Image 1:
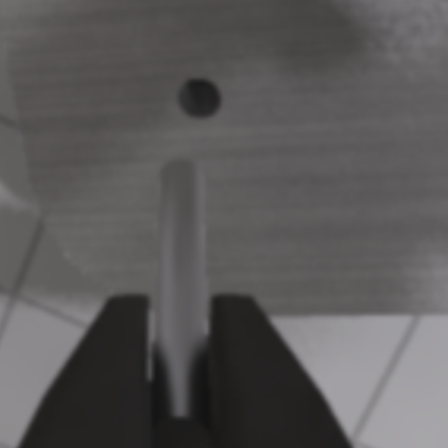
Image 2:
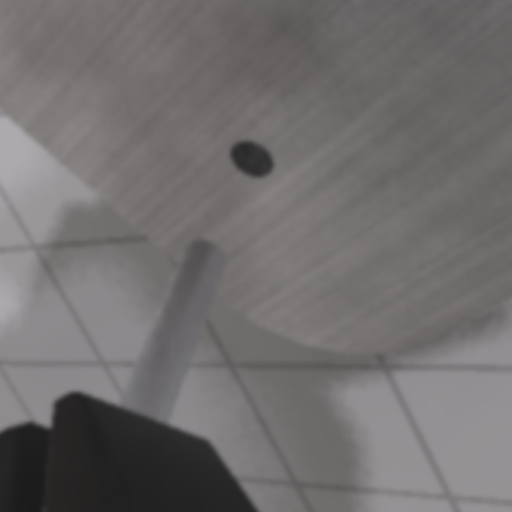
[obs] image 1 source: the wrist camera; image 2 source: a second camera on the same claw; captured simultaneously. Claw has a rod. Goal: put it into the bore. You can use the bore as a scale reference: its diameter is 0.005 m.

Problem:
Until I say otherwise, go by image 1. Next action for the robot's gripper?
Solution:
Tilt the rod's rear end 8 deg left, pivoting on its tip. Shift the rod 1 mm toward the camera. Then push it straight in.

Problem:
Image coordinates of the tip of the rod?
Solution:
[180, 178]

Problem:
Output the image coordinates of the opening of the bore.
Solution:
[199, 98]

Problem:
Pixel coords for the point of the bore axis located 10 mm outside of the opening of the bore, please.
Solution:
[187, 144]

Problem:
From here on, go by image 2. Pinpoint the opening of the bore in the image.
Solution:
[251, 159]

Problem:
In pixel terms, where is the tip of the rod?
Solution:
[205, 257]

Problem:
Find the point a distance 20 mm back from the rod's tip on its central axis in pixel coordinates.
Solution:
[143, 413]

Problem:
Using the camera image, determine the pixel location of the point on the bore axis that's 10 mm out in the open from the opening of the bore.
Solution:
[219, 218]

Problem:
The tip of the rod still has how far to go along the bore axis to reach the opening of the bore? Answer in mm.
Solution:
15 mm

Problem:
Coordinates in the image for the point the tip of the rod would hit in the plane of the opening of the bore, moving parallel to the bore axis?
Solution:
[256, 164]

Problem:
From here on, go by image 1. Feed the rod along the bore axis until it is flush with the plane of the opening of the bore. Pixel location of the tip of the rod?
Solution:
[199, 104]

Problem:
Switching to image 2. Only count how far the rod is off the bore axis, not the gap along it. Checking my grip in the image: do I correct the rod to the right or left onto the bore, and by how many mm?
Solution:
Left, 1 mm

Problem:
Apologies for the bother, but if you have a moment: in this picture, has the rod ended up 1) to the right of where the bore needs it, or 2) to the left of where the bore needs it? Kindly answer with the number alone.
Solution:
1
